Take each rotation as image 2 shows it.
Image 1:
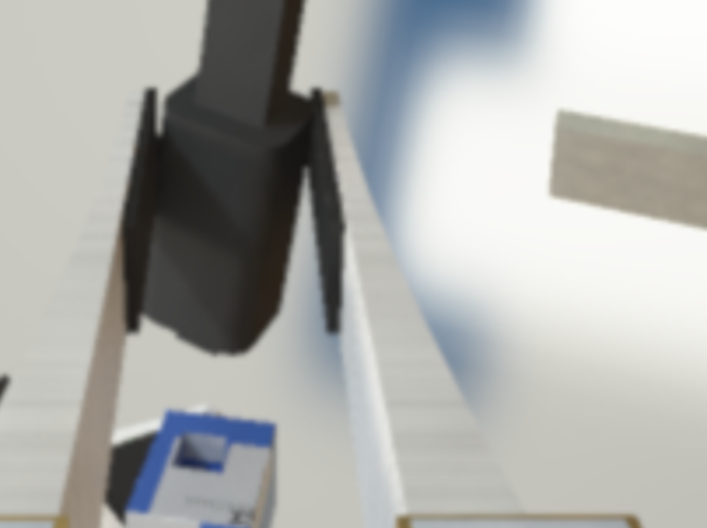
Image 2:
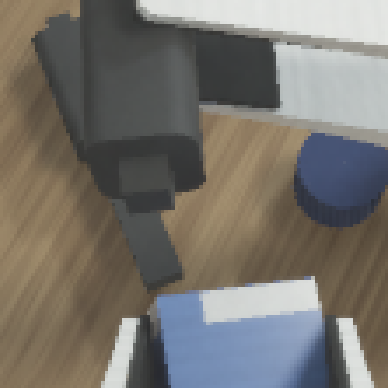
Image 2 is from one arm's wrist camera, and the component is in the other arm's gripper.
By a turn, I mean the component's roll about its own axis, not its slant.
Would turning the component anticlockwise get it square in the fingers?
No

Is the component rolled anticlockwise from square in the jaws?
Yes
